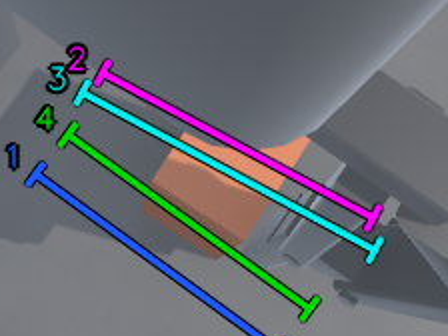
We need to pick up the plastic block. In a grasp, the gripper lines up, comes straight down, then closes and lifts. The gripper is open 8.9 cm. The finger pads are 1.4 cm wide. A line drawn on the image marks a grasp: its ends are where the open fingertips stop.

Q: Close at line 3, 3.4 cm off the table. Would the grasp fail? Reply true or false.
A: false
